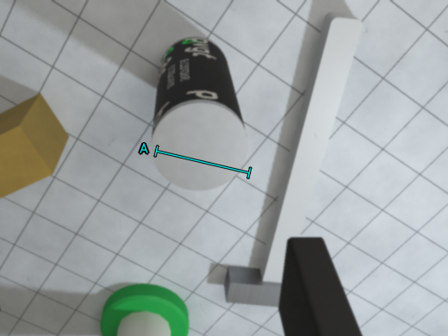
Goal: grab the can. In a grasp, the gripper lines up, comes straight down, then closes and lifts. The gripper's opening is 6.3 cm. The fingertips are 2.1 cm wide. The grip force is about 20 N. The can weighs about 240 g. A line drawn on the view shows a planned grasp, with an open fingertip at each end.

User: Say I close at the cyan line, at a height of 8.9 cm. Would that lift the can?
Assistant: No
